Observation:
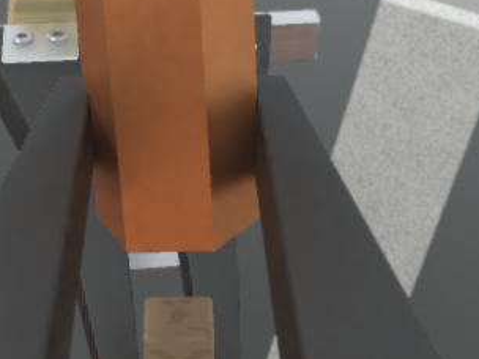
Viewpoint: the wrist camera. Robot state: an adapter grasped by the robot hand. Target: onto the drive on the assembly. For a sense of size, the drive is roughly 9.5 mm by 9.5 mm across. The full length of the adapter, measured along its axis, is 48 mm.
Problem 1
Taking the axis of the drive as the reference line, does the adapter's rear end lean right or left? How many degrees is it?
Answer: Left, 4°

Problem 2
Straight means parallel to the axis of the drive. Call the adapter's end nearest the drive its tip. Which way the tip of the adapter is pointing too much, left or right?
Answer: It points too much to the right.

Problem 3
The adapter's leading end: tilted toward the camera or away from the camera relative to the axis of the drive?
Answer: Toward

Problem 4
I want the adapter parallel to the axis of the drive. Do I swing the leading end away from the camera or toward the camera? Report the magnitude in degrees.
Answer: Away, 7°

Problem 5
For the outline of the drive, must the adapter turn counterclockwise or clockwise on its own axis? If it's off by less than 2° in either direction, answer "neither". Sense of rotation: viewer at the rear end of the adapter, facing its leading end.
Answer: Counterclockwise

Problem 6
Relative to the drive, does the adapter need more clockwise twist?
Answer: No.

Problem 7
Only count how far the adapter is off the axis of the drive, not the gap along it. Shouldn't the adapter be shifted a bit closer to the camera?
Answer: Yes

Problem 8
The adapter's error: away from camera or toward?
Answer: Away from the camera.

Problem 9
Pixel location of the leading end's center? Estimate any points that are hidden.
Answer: (178, 218)

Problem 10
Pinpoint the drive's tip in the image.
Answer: (178, 316)

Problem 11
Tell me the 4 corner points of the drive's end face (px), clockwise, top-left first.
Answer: (149, 297), (208, 296), (210, 335), (147, 336)

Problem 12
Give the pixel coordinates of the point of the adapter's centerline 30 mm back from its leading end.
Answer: (163, 7)

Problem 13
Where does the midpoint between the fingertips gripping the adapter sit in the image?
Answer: (173, 105)

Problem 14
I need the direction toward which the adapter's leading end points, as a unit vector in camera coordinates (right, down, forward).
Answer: [0.05, 0.92, 0.39]

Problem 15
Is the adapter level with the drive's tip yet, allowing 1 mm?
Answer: No

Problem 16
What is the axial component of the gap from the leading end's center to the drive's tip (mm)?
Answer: 11.1 mm

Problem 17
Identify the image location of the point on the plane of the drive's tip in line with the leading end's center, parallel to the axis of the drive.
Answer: (179, 283)
